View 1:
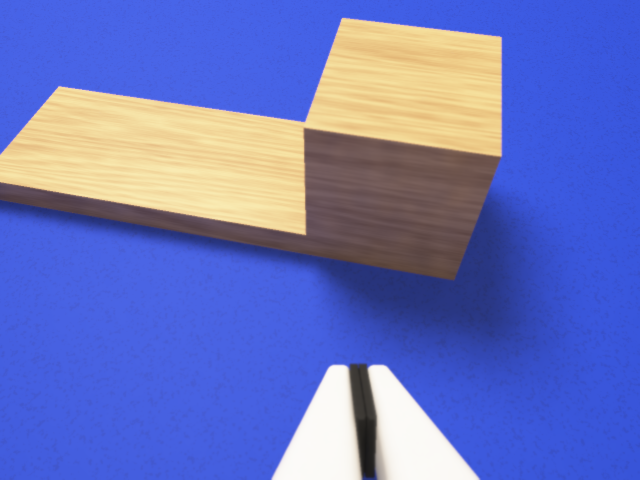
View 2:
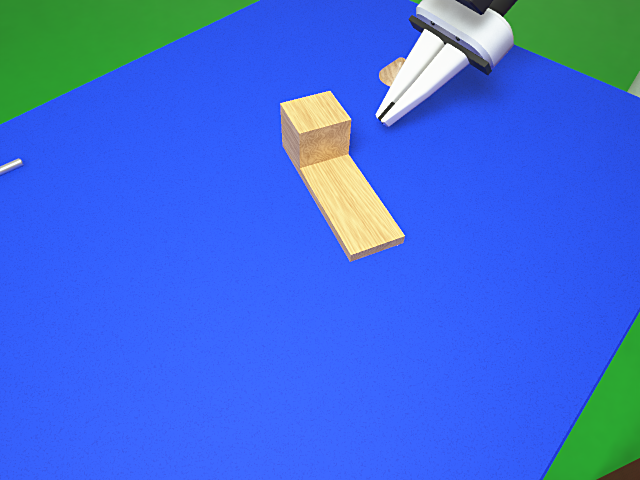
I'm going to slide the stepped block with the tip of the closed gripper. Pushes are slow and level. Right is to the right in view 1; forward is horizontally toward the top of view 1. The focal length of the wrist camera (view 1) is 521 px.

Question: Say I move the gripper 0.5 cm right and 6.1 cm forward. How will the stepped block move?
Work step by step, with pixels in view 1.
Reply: The push goes from (357, 389) to (364, 199).
In view 1, it goes mostly up.
The center of mass is at (320, 154). Projected to the push's height, it's at (320, 159).
The push's line passes right of the center of mass.
Pushing up, right of the center of mass, turns it counterclockwise.
Answer: It slides, and turns counterclockwise by about 10° (seen from above).

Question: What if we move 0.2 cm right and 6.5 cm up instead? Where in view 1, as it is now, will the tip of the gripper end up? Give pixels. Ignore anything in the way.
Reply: (398, 210)
